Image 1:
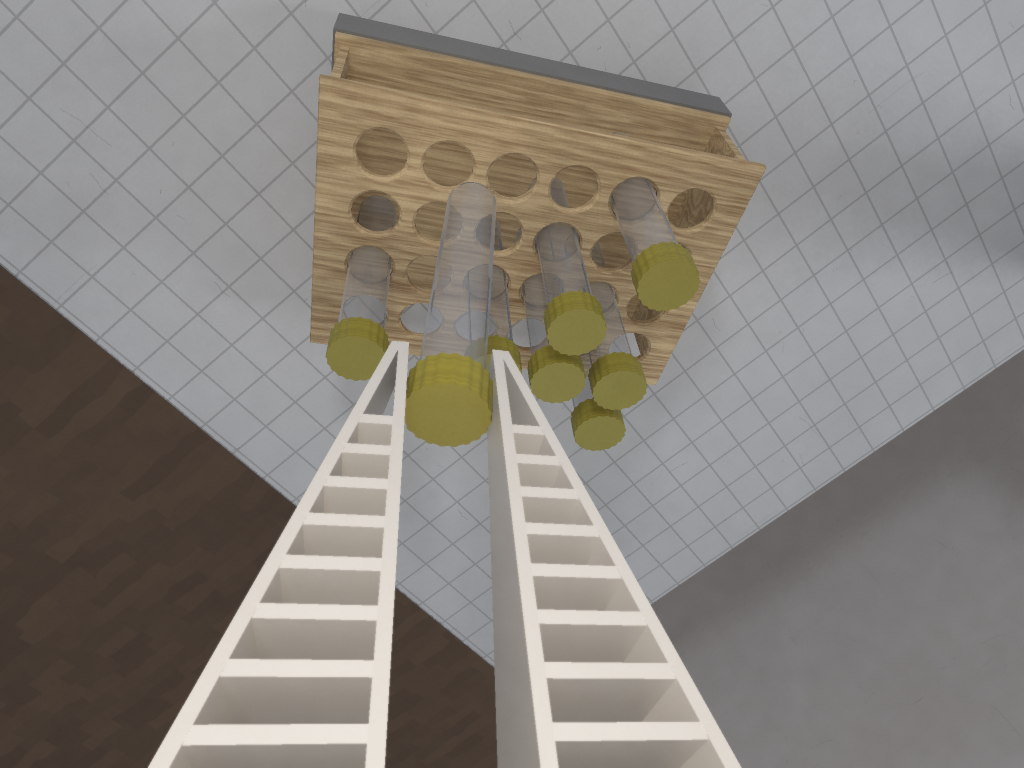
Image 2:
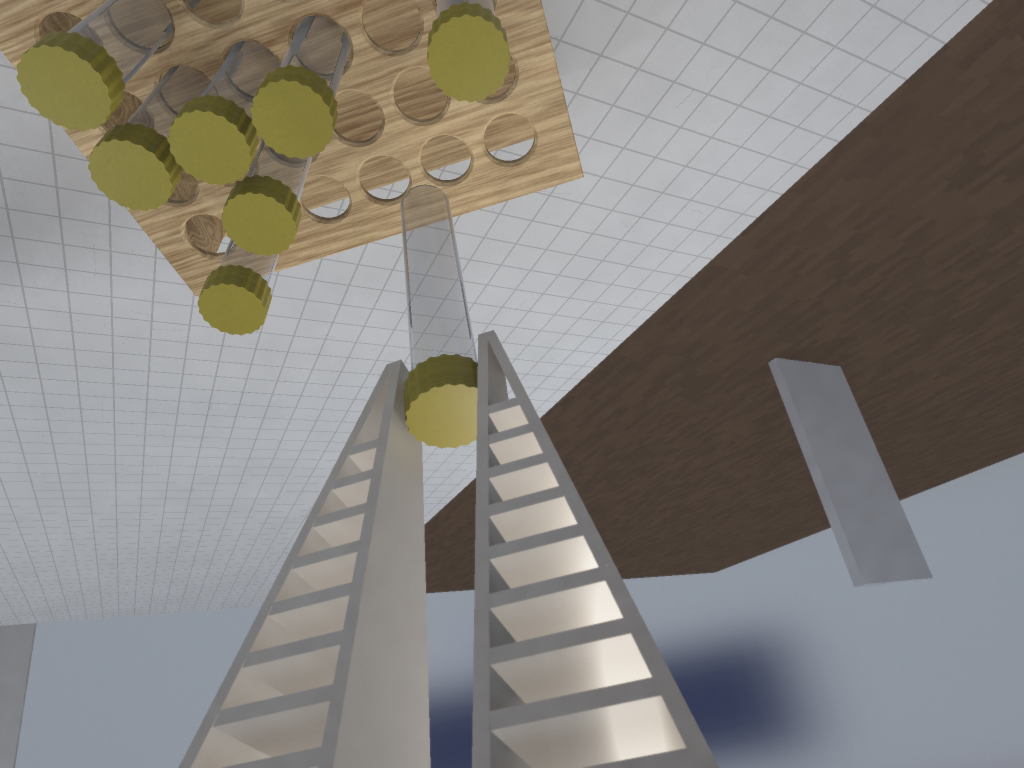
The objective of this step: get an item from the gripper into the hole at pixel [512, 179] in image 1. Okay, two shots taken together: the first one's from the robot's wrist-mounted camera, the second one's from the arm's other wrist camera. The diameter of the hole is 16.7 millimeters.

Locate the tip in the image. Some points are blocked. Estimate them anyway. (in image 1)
[472, 203]

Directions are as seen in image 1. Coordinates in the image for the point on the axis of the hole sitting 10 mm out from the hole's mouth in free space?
[514, 193]

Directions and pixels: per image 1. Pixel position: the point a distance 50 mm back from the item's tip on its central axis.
[460, 298]

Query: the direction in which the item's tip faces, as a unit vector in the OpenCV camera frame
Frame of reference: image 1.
[0.01, -0.68, 0.74]

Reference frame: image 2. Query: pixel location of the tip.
[425, 206]

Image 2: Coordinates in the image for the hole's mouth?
[384, 180]

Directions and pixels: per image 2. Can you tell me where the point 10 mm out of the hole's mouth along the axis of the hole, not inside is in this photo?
[382, 195]

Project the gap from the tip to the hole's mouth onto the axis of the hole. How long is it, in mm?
23.7 mm

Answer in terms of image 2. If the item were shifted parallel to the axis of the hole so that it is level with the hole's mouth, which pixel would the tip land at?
[426, 170]

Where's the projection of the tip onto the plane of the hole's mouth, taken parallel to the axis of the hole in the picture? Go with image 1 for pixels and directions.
[470, 168]

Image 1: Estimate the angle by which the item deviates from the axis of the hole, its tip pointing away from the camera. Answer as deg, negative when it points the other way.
1

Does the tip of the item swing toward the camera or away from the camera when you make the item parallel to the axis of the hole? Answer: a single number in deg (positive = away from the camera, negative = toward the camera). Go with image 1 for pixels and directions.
-1

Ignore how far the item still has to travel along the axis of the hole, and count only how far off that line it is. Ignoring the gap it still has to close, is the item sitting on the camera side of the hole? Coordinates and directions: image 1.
Yes

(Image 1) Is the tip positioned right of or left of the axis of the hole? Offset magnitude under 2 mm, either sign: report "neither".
Left

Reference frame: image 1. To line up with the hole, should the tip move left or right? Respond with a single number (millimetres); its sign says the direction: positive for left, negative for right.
-13.9
